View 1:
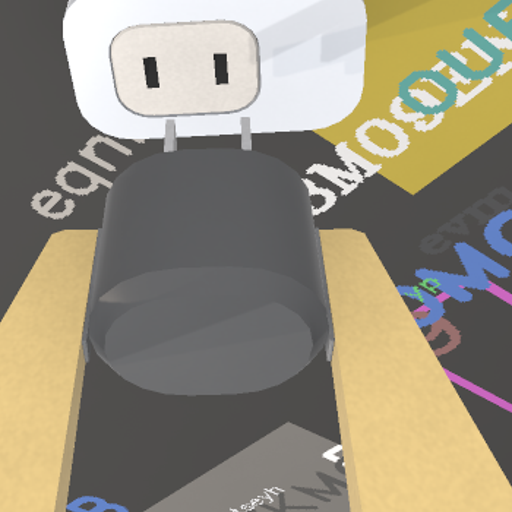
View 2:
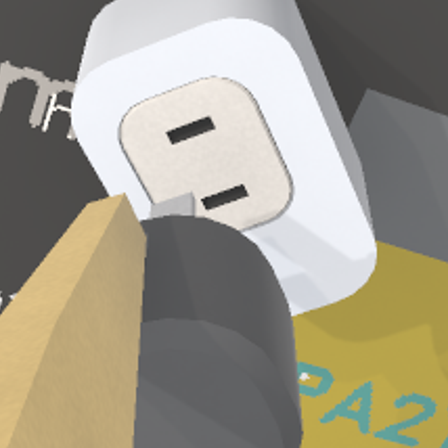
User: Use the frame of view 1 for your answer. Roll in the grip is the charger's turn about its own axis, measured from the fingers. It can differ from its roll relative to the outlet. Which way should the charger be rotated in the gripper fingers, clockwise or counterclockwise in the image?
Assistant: Clockwise

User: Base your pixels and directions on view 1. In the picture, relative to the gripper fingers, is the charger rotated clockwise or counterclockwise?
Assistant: It's rotated counterclockwise.

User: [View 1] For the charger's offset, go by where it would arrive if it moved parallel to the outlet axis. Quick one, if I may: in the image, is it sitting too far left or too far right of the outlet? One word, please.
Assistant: right

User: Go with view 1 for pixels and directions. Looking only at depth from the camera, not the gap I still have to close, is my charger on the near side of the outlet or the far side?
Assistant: It's on the far side.

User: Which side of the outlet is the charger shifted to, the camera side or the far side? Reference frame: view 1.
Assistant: The far side, 3.8 mm.
